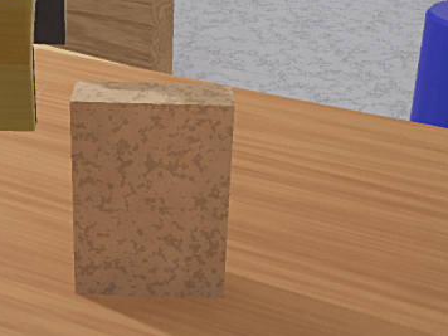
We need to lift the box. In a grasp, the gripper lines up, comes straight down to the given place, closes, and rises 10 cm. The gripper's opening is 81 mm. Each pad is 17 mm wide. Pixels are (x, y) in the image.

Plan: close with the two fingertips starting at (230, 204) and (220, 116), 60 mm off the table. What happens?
It's held firmly, and lifts cleanly.
